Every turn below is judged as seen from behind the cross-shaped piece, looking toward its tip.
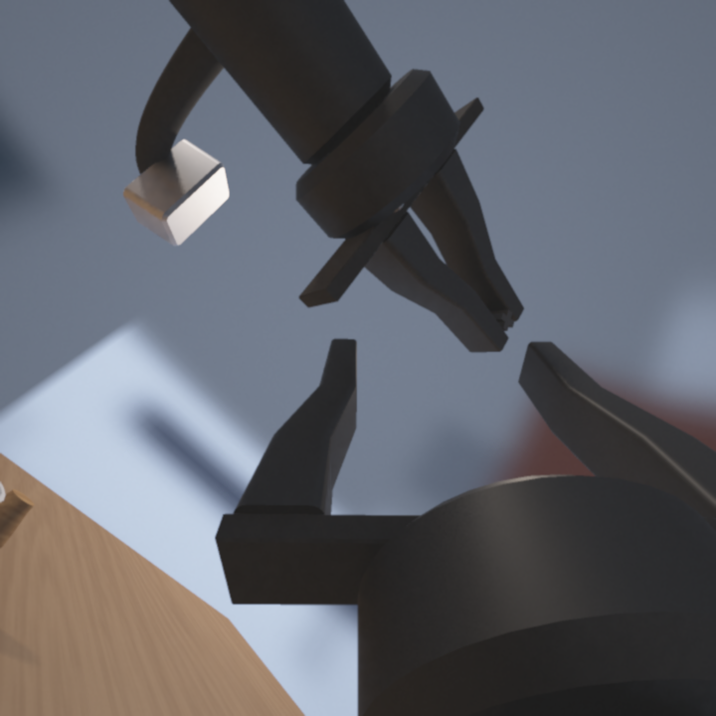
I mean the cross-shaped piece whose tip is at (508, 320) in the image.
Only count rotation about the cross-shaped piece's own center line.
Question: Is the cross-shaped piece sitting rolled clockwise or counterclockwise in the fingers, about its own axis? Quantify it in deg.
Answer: clockwise, 17.5°
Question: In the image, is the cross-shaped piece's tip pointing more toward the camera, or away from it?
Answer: toward
